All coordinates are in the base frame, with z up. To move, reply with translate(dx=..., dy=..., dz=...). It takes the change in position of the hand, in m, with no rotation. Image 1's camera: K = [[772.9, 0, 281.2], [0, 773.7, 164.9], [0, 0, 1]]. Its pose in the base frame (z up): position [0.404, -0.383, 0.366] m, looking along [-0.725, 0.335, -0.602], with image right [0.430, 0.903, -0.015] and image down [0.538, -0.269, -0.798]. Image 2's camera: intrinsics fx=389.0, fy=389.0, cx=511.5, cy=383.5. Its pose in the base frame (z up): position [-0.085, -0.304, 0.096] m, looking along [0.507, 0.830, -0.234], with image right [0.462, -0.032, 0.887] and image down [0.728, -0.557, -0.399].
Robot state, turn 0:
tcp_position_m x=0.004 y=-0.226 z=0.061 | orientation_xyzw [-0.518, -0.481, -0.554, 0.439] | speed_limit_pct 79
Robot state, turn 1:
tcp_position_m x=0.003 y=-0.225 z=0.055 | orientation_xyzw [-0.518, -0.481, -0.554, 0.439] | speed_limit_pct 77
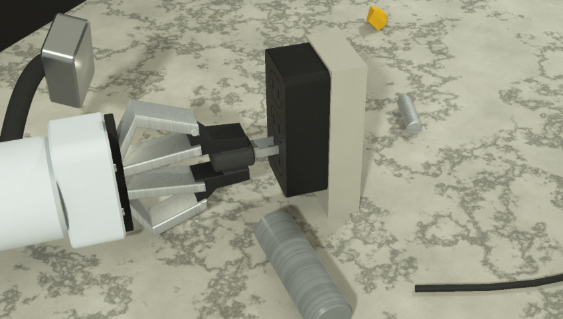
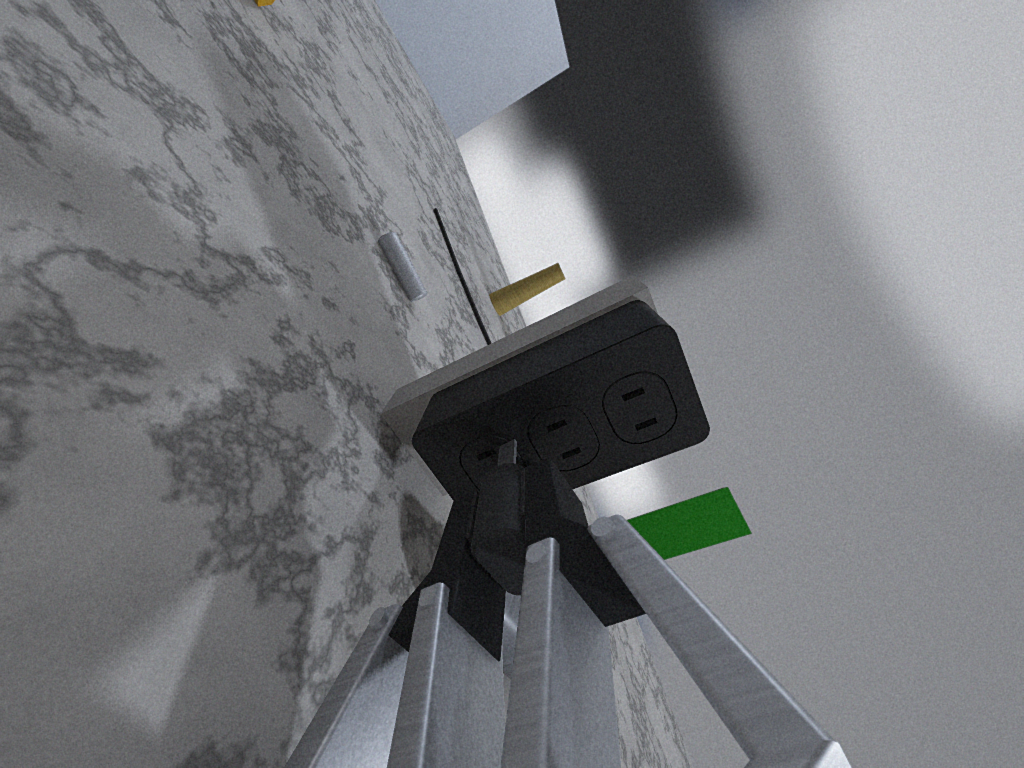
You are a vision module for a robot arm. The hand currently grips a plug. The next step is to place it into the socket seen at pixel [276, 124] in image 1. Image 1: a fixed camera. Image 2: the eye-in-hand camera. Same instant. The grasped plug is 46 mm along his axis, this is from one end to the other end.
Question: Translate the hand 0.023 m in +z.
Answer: translate(dx=0.000, dy=0.000, dz=0.023)
